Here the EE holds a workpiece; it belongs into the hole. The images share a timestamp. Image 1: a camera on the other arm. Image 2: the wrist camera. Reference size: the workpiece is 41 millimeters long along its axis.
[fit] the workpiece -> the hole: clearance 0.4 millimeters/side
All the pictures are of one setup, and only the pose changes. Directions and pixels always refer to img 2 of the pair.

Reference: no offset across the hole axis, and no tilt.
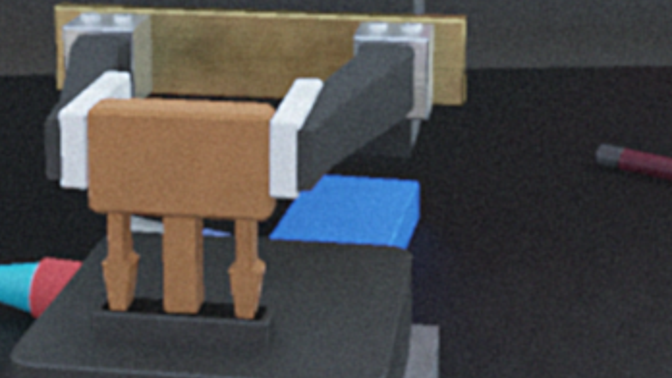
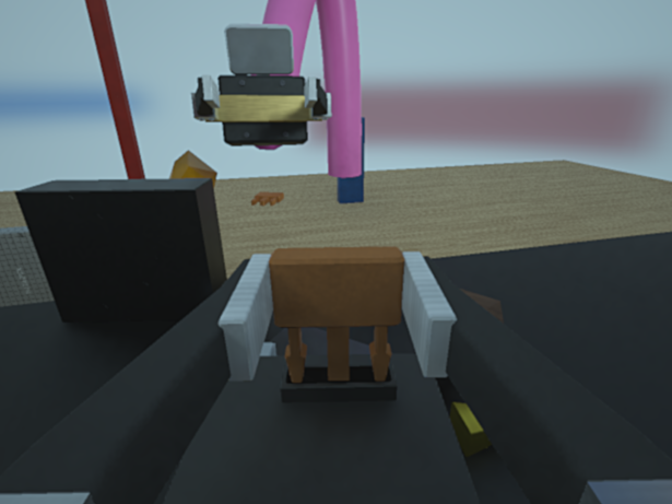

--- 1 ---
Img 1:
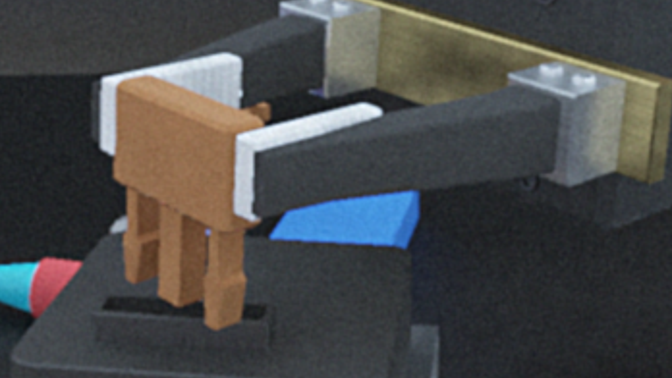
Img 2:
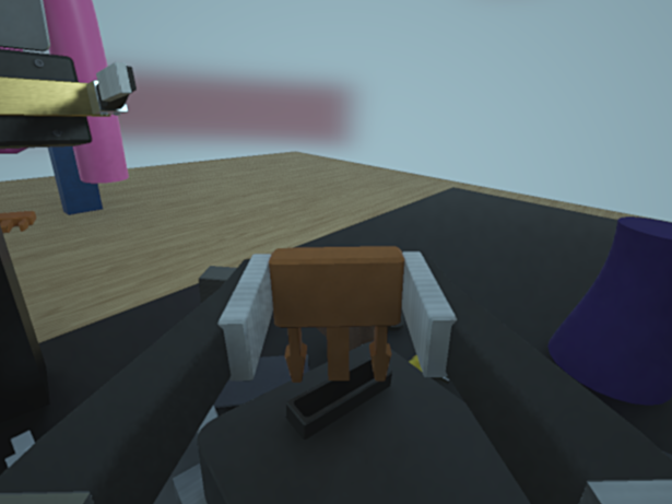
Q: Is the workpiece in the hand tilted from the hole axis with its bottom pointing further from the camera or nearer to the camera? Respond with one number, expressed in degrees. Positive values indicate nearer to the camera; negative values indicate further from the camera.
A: 0
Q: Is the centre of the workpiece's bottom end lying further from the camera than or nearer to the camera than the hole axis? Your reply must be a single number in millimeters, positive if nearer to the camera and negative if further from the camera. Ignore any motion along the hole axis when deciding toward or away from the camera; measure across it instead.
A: -2
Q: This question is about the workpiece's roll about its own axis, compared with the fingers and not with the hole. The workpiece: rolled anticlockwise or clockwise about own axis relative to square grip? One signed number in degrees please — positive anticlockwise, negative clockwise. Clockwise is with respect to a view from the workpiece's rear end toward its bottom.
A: 0
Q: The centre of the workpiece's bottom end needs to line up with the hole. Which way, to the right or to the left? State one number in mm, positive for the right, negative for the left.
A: 2
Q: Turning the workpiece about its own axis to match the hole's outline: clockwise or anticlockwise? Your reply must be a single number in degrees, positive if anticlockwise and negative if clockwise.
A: 38
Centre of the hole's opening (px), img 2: [342, 385]
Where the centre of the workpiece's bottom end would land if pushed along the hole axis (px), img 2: [338, 381]
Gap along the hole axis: 3 mm

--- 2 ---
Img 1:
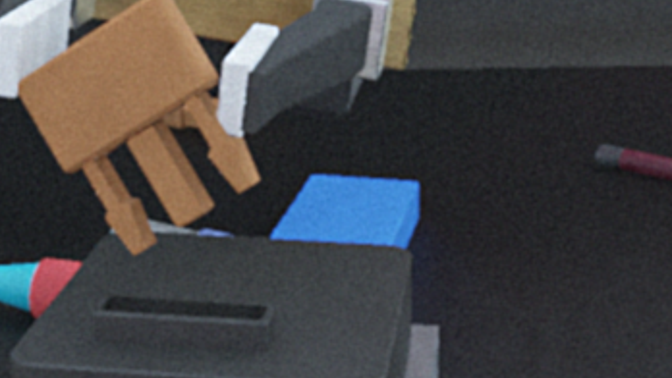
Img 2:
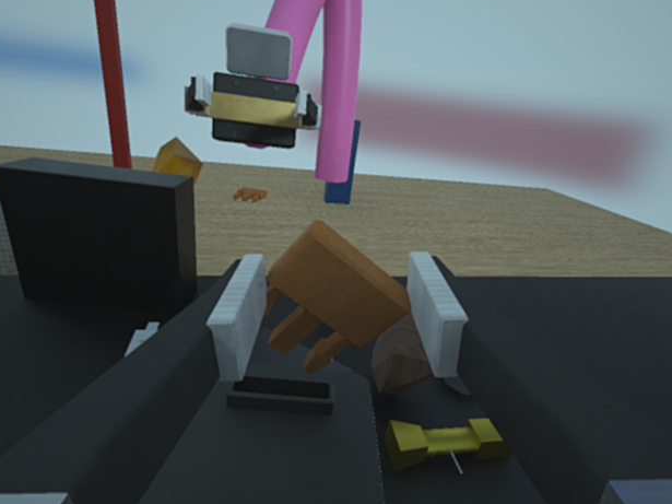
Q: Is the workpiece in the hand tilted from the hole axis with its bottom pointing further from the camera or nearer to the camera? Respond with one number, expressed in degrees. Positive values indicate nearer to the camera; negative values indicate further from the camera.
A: -14
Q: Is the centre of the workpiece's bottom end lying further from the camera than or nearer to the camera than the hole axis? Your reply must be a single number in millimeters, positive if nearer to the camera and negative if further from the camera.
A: 1
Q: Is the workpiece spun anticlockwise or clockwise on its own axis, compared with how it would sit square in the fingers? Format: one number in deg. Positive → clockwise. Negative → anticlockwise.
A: 9
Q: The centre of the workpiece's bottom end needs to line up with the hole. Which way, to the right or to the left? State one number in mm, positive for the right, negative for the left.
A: 3
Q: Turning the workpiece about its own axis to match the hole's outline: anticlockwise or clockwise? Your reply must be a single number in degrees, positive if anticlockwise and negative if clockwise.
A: 4
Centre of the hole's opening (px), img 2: [282, 387]
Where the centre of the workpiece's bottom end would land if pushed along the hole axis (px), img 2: [274, 388]
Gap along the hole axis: 18 mm

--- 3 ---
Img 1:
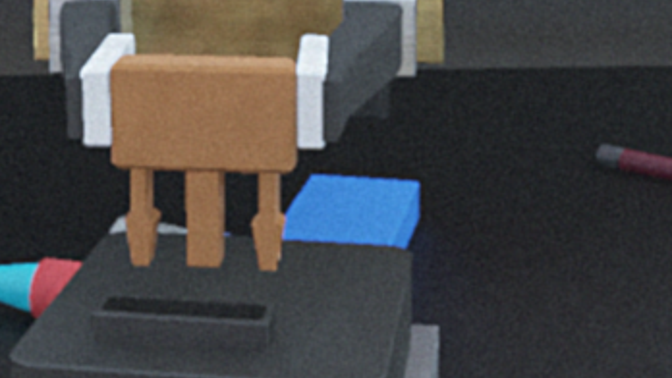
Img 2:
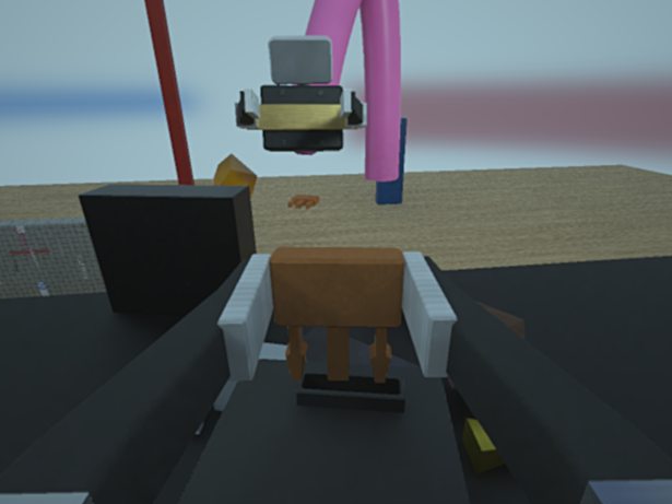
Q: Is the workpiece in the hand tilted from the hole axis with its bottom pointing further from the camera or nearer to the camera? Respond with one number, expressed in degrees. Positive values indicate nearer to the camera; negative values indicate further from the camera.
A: 0
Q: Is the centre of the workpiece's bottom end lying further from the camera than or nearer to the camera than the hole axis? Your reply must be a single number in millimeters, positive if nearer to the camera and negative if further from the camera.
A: 4
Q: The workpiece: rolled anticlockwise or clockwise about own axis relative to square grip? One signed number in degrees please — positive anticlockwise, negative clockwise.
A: -3
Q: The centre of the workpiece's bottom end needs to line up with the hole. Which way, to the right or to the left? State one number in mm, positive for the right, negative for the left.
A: 4
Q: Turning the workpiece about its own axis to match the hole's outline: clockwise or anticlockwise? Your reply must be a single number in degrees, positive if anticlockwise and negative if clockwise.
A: -3
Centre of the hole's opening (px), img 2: [350, 383]
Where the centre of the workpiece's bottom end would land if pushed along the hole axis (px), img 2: [338, 393]
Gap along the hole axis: 8 mm
